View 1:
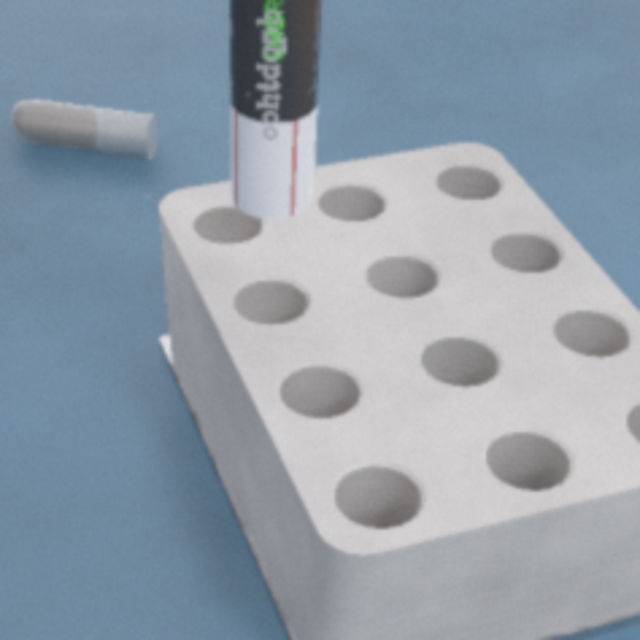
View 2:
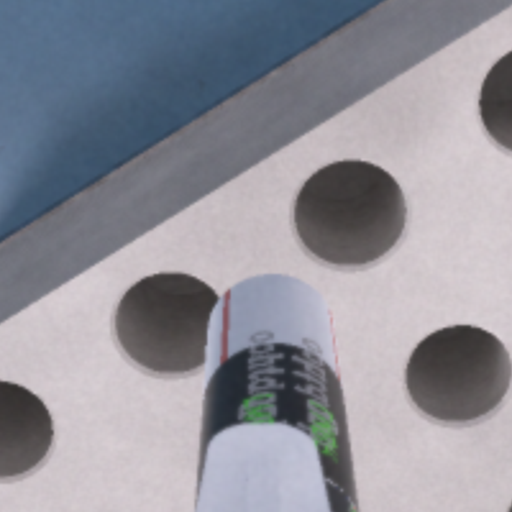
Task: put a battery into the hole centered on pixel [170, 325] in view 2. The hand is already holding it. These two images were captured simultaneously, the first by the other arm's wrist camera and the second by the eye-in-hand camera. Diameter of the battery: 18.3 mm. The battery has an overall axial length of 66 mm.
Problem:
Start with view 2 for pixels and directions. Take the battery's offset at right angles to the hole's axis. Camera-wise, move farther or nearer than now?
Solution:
Farther

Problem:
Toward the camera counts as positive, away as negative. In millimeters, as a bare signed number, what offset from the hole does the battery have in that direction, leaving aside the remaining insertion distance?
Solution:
18

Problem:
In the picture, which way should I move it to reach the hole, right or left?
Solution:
left

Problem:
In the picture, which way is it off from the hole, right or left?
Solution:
right
